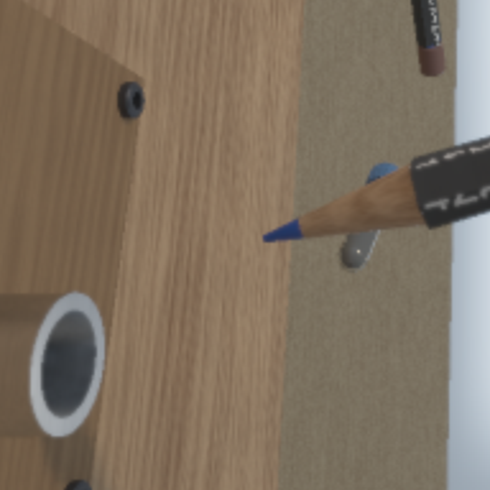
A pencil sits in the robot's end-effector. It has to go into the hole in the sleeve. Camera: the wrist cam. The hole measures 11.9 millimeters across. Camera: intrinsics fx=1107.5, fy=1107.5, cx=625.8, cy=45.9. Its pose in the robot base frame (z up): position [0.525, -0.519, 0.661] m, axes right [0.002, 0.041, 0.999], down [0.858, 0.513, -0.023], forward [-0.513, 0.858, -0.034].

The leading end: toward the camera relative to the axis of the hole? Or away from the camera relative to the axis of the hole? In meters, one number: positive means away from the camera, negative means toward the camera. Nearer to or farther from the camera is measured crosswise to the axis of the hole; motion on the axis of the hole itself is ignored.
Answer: 0.0197
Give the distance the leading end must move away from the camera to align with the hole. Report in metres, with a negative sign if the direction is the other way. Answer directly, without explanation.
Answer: -0.0197
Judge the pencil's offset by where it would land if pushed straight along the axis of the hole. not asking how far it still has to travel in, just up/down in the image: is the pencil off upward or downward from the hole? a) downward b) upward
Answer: b
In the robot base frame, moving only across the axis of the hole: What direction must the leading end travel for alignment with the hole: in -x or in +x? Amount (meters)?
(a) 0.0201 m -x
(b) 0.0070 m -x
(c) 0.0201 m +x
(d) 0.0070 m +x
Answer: c
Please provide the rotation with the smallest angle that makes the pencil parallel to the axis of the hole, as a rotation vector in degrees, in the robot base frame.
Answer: [-4, 15, 0]
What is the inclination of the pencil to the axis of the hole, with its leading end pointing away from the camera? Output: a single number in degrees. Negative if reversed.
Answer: -1
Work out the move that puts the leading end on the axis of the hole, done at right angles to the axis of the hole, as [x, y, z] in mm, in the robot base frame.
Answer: [20.1, -14.0, 0.0]
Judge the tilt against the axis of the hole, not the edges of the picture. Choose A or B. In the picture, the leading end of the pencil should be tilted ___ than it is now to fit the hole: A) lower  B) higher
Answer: B
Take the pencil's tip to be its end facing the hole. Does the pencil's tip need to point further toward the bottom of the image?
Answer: No
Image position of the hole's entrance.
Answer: (69, 363)
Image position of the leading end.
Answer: (263, 239)
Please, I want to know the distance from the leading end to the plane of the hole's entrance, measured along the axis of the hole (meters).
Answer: 0.0145
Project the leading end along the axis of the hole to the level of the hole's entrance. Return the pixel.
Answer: (157, 240)
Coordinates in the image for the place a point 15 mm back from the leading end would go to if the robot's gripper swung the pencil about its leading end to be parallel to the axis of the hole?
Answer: (375, 237)
